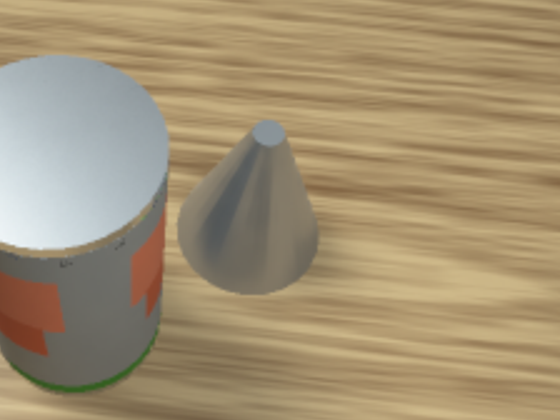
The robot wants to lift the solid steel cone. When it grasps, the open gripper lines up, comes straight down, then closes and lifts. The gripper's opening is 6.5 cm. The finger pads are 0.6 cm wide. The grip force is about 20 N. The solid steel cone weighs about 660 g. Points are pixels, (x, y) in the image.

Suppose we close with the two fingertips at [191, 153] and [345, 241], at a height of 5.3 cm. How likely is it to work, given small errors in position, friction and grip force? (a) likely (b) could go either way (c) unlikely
c
